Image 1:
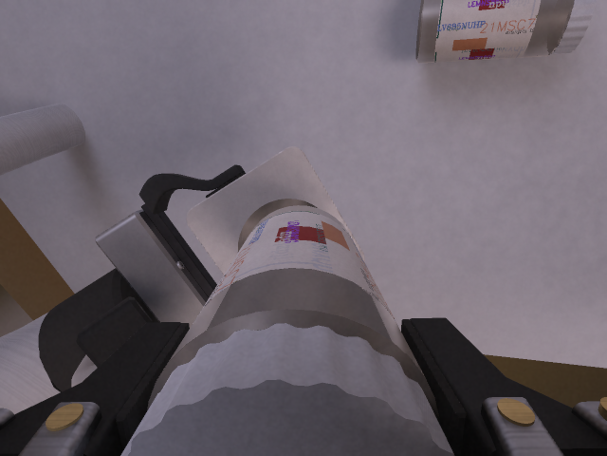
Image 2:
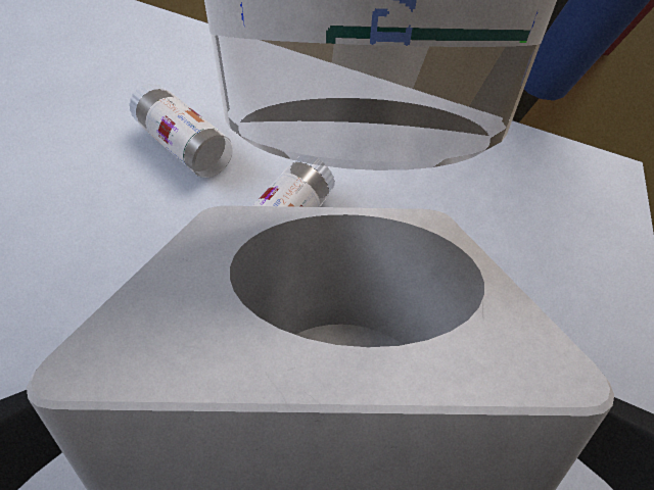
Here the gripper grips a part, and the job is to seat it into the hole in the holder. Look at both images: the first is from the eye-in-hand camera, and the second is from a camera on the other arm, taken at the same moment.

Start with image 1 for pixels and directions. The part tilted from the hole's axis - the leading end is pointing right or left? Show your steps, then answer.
Leading end at (299, 259)
50 mm back along its center line: (297, 313)
If it were straight, that would be at (320, 298)
The difference has a component of 22.3 px left
At about 3.13 px/mm, that's 22.3 / 3.13 = 7.1 mm
Its tail end leans asin(7.1 / 50) = 8° that way, so its leading end points right
So: Right

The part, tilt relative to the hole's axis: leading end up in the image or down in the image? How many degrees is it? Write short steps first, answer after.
Leading end at (299, 259)
50 mm back along its center line: (297, 313)
If it were straight, that would be at (320, 298)
The difference has a component of 14.0 px down in the image
At about 3.0 px/mm, that's 14.0 / 3.0 = 4.7 mm
Its tail end leans asin(4.7 / 50) = 5° that way, so its leading end points up in the image
So: Up, 5 degrees

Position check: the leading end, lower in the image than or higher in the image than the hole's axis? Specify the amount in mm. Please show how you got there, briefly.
Leading end at (299, 259), hole at (288, 248)
Gap along the axis ≈ 29.6 mm
Pushed straight in, it lands at (293, 246)
Its miss has a component of 2.6 px up in the image
Scale that way ≈ 1.73 px/mm
Offset = 2.6 / 1.73 = 1.5 mm
So: Higher, 1.5 mm

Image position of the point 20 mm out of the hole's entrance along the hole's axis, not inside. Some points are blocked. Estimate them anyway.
(292, 257)

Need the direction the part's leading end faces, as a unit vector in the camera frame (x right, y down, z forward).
[0.01, -0.25, 0.97]

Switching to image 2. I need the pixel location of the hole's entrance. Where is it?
(353, 257)

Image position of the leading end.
(361, 122)

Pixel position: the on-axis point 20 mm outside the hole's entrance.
(359, 173)

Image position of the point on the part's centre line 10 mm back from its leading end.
(366, 65)

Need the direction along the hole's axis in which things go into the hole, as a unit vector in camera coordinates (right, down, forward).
[-0.02, 0.89, 0.45]

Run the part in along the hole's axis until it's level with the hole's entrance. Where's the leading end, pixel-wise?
(352, 251)

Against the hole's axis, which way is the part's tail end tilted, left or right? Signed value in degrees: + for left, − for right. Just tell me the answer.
-1

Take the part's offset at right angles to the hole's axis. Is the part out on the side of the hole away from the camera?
Yes

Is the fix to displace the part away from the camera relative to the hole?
No
